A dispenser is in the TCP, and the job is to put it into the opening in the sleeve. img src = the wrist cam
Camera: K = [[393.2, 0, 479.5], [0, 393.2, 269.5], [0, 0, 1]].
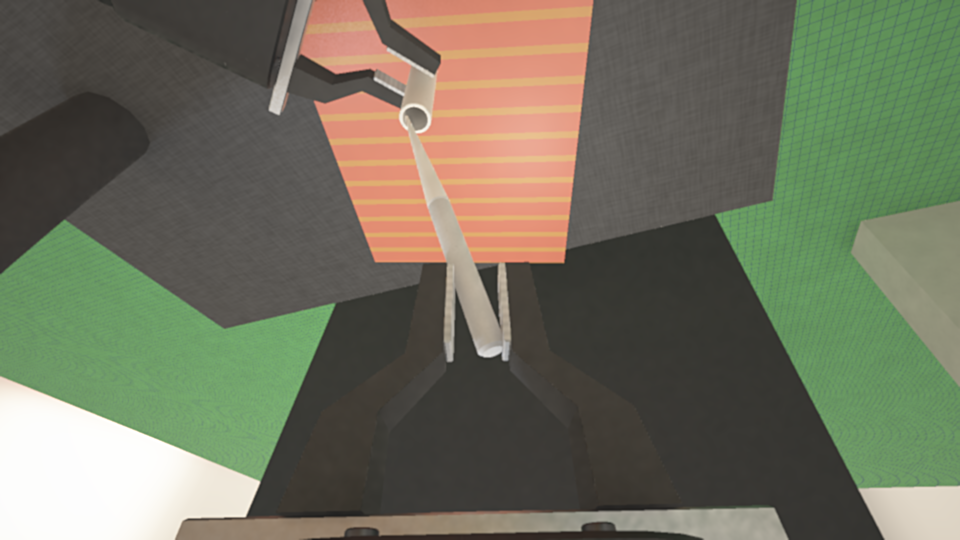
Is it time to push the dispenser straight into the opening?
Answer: No. Swing the dispenser's tail end 18 degrees left, pivoting on its leading end. Move the dispenser 3.8 mm right and 11.8 mm away from the camera. Then guide it straight in.
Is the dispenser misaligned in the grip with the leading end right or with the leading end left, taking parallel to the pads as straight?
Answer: Left
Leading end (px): (406, 117)
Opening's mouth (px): (415, 119)
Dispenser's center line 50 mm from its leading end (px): (437, 200)
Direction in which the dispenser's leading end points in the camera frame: [-0.31, -0.77, 0.55]
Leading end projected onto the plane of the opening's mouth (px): (411, 92)
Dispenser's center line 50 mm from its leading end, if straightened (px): (390, 194)
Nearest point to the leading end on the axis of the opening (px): (410, 144)
